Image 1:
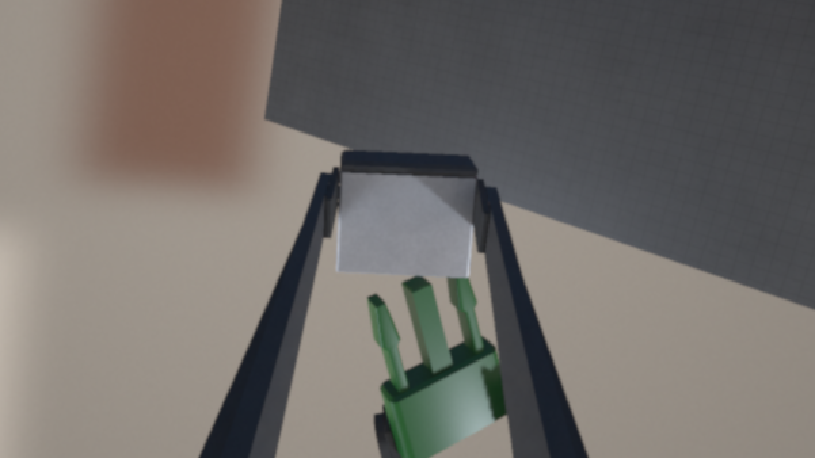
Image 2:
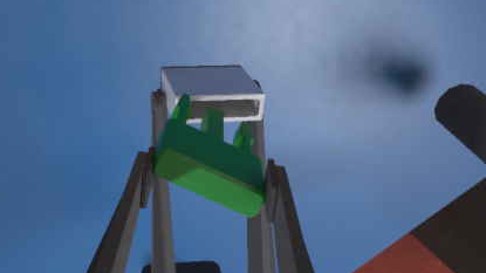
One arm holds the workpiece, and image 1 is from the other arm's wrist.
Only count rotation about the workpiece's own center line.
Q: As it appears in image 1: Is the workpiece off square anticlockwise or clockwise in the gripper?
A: Anticlockwise
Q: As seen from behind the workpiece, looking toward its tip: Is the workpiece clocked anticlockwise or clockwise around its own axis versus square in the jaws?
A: Clockwise
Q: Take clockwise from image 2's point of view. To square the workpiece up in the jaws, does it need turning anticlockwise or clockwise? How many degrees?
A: Anticlockwise, 21°
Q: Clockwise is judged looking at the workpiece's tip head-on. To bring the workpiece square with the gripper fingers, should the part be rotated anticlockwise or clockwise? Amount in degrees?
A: Clockwise, 21°
